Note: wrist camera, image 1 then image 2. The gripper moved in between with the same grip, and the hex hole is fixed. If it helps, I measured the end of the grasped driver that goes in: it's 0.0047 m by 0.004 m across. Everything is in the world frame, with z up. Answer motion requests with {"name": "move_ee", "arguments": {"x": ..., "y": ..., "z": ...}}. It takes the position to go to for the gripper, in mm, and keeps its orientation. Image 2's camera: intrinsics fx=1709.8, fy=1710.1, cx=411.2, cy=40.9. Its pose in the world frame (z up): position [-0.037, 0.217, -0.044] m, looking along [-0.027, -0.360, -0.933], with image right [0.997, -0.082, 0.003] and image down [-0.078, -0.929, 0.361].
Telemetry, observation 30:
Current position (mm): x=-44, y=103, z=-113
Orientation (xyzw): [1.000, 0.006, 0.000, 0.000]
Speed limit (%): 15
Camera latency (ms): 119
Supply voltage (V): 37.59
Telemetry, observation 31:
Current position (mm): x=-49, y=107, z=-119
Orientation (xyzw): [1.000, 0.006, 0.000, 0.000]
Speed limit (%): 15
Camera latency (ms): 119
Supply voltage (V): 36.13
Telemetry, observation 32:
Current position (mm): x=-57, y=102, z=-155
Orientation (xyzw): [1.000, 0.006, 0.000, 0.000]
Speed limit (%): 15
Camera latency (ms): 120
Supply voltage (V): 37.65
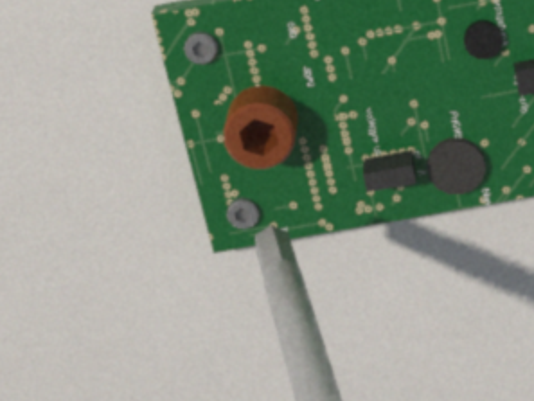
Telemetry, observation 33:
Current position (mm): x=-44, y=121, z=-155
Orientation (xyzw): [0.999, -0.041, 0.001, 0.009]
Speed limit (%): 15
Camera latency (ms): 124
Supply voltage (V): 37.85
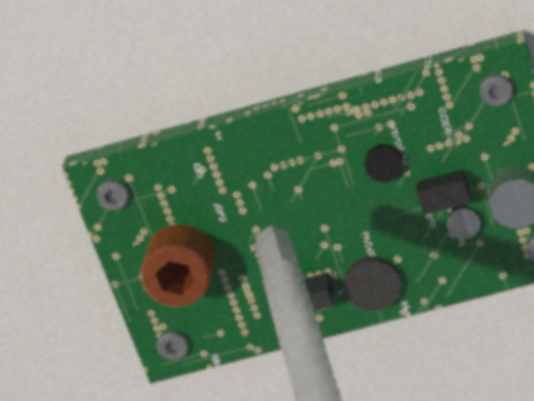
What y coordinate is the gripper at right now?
121
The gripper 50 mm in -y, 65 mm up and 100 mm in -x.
{"name": "move_ee", "arguments": {"x": -144, "y": 71, "z": -90}}
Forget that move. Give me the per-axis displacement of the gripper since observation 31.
x=5, y=14, z=-36
